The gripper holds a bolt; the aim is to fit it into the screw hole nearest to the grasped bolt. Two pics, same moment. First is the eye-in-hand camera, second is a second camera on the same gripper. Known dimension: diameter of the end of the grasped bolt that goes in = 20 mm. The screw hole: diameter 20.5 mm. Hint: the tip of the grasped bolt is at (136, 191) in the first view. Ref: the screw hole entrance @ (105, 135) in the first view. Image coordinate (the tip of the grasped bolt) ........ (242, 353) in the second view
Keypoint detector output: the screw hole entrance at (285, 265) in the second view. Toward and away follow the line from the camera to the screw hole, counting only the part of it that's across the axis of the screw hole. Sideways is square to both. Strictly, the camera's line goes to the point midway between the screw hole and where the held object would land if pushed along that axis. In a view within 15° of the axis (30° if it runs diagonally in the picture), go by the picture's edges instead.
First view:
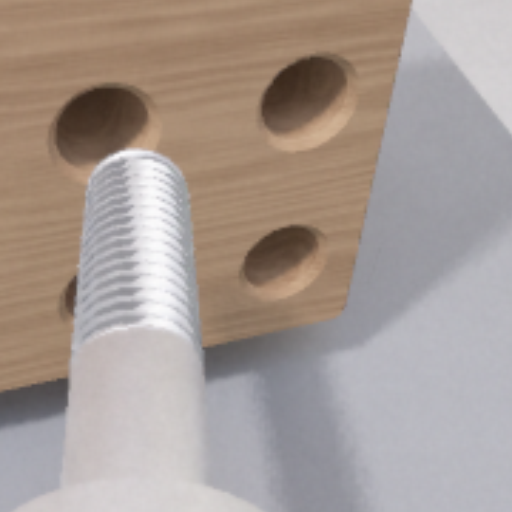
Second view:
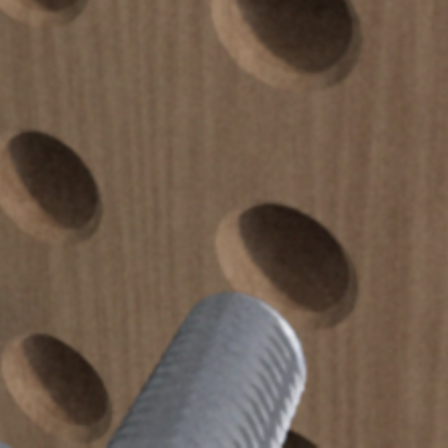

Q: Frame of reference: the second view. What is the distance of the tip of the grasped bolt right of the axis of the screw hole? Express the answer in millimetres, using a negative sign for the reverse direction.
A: -0.3
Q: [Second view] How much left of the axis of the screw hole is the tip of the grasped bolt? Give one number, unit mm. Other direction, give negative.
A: 0.3
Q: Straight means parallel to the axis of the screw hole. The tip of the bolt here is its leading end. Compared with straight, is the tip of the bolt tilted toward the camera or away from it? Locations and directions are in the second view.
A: The tip is tilted 17° away from the camera.
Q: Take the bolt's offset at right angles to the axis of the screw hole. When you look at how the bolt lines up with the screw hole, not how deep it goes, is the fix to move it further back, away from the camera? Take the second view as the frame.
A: No
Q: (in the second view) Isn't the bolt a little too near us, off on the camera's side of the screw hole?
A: No
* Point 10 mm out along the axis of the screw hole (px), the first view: (118, 162)
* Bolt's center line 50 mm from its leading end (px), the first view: (137, 371)
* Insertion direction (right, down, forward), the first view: [-0.29, -0.62, 0.73]
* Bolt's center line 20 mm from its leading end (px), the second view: (208, 422)
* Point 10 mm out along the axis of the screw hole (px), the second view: (266, 306)
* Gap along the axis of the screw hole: 19.8 mm
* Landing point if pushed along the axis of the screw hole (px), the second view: (281, 268)
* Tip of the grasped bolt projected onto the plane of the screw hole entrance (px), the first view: (109, 137)
